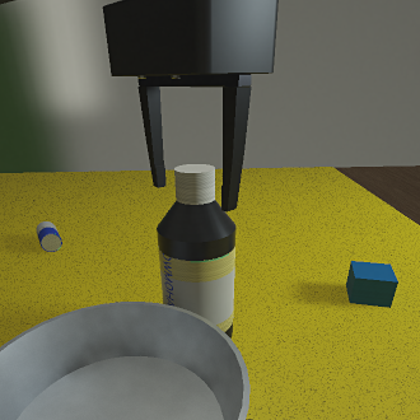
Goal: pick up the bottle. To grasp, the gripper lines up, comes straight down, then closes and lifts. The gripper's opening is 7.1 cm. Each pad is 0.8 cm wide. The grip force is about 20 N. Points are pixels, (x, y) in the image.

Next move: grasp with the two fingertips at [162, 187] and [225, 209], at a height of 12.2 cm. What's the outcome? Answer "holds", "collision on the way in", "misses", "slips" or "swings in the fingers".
holds
